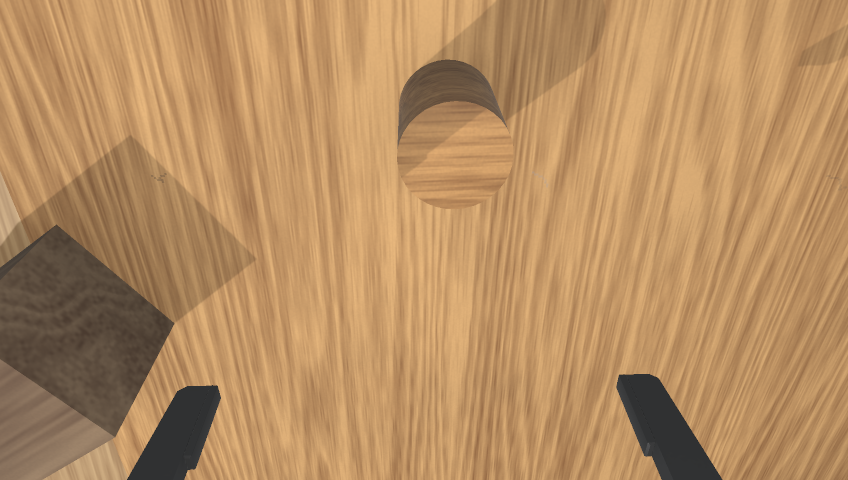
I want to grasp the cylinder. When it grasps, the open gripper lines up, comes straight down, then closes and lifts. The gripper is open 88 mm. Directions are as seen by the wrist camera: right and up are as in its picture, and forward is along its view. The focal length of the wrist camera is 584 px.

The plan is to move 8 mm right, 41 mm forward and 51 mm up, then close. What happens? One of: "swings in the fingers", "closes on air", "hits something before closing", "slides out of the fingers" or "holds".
slides out of the fingers

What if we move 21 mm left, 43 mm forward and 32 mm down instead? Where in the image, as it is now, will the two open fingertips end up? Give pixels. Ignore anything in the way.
[198, 460] and [496, 452]

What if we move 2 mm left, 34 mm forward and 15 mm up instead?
[254, 303] and [568, 295]

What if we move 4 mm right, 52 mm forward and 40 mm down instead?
[292, 475] and [575, 467]
